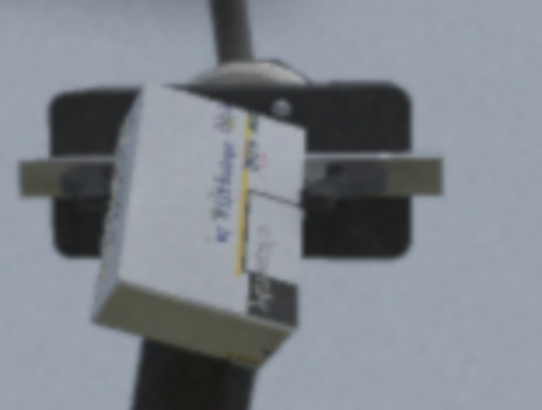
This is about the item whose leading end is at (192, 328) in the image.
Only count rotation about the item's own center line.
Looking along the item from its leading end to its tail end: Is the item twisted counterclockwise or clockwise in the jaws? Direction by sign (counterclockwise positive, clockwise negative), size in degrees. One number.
-27

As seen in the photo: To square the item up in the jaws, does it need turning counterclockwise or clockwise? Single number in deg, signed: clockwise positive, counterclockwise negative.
-27

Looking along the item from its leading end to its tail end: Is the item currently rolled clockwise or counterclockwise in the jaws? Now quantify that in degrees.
27 degrees clockwise
